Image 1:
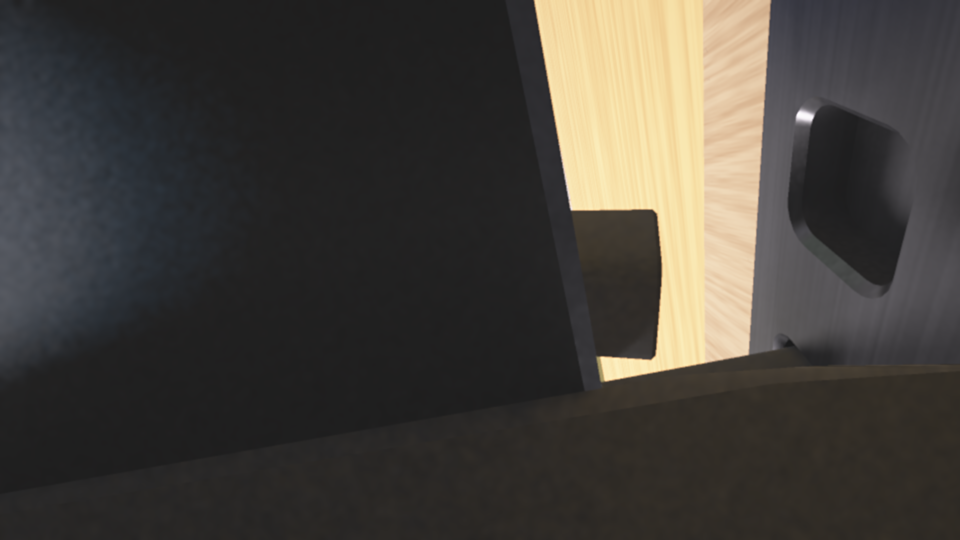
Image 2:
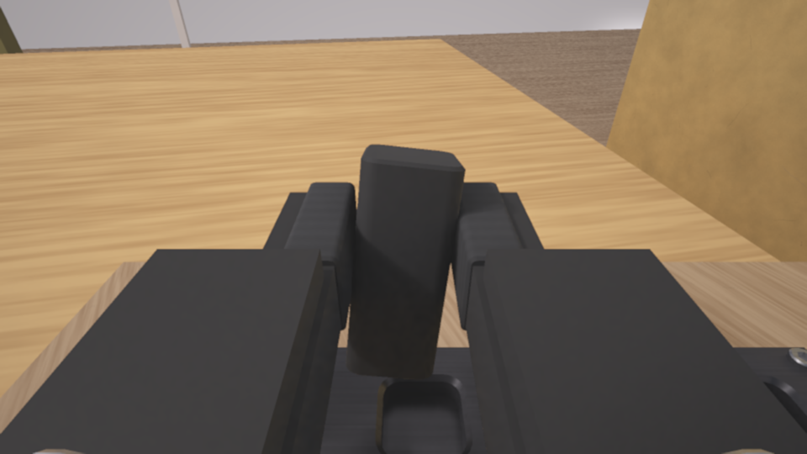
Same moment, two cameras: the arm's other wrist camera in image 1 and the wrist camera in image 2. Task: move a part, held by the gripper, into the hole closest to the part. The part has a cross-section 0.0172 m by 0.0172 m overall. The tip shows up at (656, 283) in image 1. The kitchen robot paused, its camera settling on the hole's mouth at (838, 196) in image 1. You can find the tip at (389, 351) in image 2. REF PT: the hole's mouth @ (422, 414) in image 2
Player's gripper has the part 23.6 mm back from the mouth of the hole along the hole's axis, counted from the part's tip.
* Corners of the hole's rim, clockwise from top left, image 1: (803, 99), (915, 150), (878, 302), (789, 225)
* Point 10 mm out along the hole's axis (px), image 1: (757, 214)
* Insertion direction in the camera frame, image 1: [0.97, -0.22, -0.13]
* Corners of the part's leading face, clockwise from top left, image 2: (355, 326), (425, 332), (430, 380), (347, 374)
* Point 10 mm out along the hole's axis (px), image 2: (424, 389)
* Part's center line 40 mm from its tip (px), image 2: (412, 161)
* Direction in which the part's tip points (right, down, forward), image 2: [-0.11, 0.94, 0.33]
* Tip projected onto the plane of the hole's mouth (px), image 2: (391, 415)
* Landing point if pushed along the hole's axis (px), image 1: (832, 246)
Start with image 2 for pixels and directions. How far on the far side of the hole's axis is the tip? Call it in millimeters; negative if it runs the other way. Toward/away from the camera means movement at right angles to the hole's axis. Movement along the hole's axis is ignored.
-0.6
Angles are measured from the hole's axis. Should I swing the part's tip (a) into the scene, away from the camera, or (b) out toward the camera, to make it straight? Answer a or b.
a
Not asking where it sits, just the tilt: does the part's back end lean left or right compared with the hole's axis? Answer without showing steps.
Right
